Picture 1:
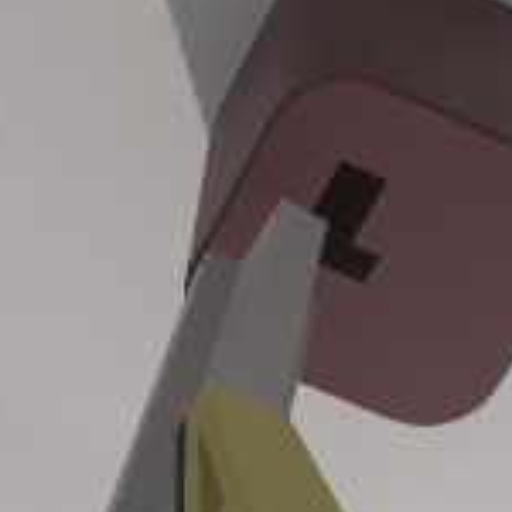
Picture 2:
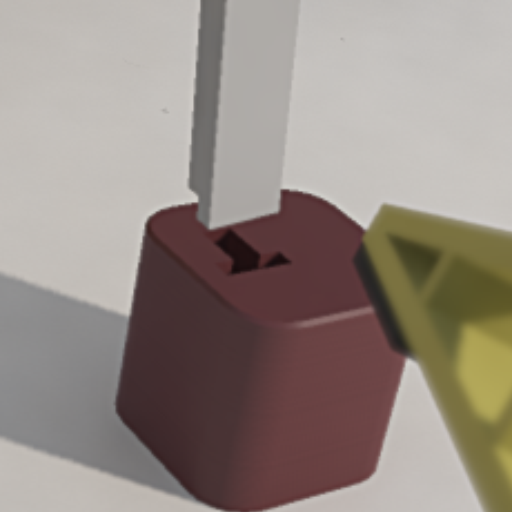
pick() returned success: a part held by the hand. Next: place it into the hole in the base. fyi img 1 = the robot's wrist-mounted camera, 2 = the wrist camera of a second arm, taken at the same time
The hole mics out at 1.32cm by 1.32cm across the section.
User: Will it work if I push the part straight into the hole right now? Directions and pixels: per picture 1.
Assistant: No. Swing the part's back end 5° right and 4° to the far side, pivoting on its leading end. Roll it 3° counterclockwise, as seen from its back end. Shift the part 6.4 mm right and 1.1 mm to the far side. Then push it straight in.
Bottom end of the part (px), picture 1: (276, 256)
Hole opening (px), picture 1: (338, 216)
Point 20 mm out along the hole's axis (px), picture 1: (333, 318)
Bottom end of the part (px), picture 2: (223, 202)
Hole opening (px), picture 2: (238, 249)
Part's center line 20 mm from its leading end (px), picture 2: (232, 89)
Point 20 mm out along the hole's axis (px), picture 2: (260, 141)
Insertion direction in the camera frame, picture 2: [-0.15, 0.84, 0.53]
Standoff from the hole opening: 10.8 mm
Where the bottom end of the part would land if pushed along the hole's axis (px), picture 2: (211, 259)
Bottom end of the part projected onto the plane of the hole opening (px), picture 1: (281, 204)
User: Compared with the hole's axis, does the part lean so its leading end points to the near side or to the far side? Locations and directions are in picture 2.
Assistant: Far side
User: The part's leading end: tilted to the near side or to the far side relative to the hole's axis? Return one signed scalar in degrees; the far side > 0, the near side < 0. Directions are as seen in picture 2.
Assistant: 3
